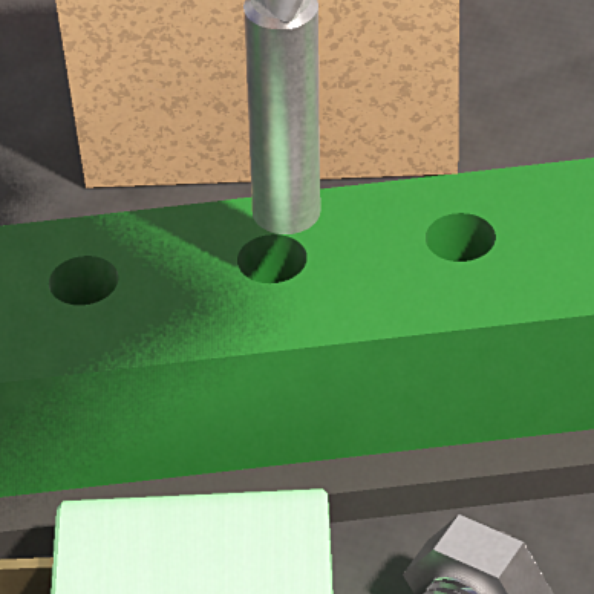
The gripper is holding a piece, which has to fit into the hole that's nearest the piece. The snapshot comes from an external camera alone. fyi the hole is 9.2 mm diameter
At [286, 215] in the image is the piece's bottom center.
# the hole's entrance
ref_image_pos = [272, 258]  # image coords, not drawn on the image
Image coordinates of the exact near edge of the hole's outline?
[273, 283]
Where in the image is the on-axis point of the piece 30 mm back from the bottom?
[281, 24]
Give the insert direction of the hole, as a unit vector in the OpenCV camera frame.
[0.07, 0.63, 0.77]
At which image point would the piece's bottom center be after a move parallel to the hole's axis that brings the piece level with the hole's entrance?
[289, 264]
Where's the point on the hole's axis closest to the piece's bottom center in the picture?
[268, 209]
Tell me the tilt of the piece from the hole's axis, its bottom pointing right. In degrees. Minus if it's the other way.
-2
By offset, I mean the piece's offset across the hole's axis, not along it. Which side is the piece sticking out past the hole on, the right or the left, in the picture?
right
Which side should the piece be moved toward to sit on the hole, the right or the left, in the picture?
left
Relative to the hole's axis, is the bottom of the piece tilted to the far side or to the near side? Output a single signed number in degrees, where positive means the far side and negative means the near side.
0
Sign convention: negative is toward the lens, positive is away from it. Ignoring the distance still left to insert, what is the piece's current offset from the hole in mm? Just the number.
-1.4
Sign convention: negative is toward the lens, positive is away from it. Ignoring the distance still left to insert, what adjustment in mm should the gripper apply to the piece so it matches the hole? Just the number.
1.4
